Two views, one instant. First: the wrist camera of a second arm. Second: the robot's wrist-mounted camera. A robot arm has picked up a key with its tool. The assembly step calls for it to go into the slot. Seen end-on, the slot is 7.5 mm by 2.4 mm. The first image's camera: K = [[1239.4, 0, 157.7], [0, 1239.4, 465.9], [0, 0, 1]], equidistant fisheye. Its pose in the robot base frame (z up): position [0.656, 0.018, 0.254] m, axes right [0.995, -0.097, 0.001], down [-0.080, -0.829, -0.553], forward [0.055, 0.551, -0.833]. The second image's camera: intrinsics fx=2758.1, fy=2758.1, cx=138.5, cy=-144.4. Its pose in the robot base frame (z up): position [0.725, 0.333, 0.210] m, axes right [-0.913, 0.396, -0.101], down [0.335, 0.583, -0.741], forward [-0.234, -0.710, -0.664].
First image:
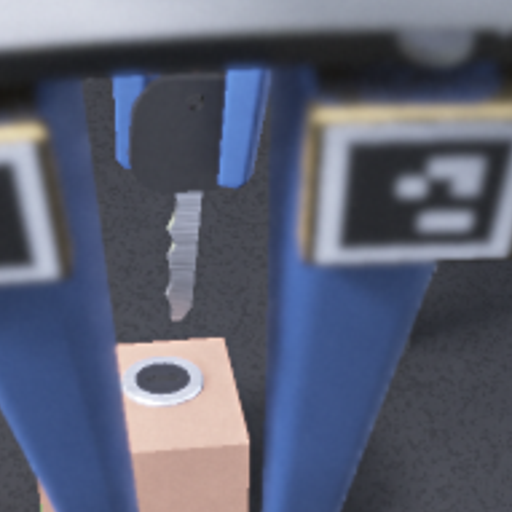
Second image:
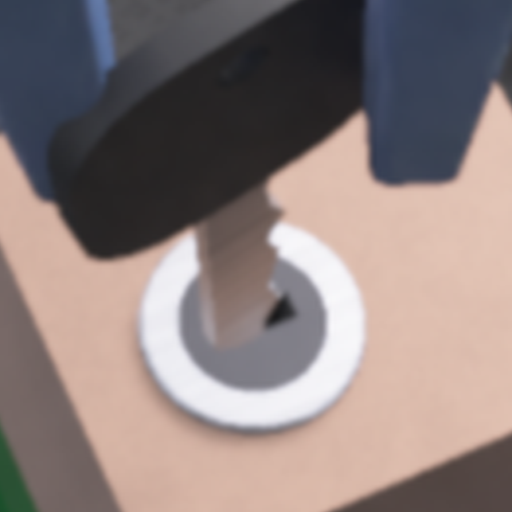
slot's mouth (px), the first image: (162, 378)
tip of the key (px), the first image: (175, 318)
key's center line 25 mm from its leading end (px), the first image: (183, 220)
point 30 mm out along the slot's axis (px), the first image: (159, 267)
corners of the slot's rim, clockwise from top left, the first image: (146, 376), (178, 374), (179, 380), (146, 382)
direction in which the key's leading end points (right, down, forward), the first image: [-0.06, 0.80, 0.60]
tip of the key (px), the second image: (247, 330)
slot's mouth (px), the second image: (252, 320)
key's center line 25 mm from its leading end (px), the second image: (240, 215)
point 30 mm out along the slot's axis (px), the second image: (274, 164)
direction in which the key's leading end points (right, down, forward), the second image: [0.05, 0.48, 0.88]
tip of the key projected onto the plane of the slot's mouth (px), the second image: (239, 391)
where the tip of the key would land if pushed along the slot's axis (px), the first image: (176, 364)
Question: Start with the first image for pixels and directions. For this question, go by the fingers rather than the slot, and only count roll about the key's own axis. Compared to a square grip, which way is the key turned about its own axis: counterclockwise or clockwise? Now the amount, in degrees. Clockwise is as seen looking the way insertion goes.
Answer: 31 degrees counterclockwise
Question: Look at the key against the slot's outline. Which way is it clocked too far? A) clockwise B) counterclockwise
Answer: B
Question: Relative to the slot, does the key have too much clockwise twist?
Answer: No.
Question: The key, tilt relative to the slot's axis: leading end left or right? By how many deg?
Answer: 5 degrees left
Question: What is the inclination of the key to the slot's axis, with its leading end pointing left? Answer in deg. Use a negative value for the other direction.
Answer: 5
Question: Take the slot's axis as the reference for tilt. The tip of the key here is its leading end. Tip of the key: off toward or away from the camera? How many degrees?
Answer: Toward, 2°
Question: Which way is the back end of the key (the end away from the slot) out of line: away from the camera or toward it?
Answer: Away from the camera
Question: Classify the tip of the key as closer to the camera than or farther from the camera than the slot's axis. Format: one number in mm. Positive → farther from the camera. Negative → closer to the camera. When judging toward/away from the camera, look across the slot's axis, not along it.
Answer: 5.5
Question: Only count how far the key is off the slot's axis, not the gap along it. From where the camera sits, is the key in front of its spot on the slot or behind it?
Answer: behind
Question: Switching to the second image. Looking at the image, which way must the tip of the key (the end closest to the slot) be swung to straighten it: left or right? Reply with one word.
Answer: left
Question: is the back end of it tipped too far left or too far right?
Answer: left
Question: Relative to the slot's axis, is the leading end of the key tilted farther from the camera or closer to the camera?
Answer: farther
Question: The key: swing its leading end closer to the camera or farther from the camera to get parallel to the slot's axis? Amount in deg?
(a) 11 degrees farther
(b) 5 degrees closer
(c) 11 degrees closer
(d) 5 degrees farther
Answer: b
